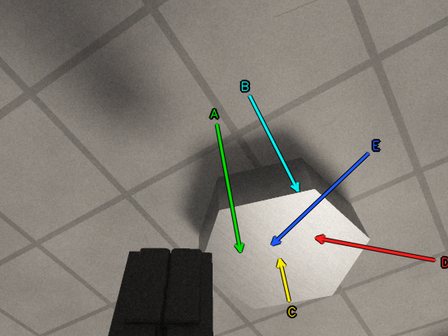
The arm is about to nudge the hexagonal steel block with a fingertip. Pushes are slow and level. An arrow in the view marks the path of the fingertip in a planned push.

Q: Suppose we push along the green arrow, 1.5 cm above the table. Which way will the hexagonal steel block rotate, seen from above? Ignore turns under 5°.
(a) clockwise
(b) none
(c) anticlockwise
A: c
